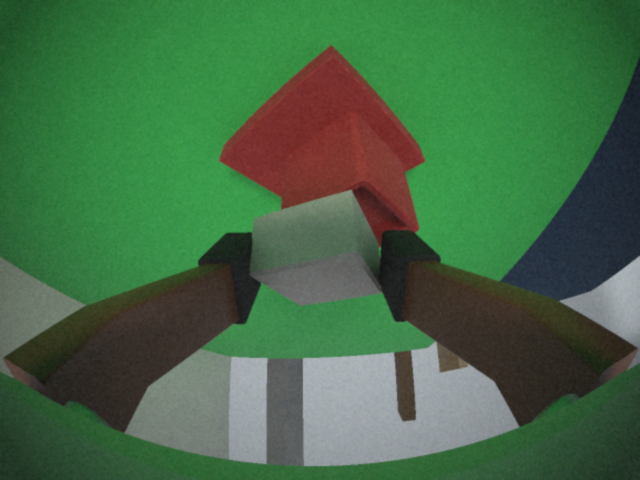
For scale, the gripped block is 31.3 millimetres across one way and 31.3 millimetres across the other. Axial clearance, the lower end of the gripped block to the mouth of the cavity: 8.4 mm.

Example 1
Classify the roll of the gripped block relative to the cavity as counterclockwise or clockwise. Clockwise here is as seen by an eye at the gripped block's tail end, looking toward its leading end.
Clockwise
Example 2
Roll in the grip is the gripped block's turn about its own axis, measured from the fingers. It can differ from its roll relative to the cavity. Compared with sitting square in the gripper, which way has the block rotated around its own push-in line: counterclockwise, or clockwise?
It has rotated counterclockwise, by 23 degrees.
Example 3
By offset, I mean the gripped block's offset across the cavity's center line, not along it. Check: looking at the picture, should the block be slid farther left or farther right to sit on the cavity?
Farther right
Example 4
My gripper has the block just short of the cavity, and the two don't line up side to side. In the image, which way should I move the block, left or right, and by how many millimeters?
Right, 11 mm
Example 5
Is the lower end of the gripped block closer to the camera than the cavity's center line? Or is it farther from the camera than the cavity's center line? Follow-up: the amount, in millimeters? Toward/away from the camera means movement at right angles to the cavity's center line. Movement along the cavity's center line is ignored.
Closer, 15 mm
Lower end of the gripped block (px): (320, 228)
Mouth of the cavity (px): (351, 229)
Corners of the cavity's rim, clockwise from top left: (292, 229), (361, 190), (407, 230), (345, 256)
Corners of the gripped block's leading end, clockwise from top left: (259, 216), (348, 190), (374, 239), (301, 255)
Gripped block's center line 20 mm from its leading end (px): (321, 285)
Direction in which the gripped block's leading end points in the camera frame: [-0.01, -0.86, 0.51]
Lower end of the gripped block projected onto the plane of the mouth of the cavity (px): (320, 208)
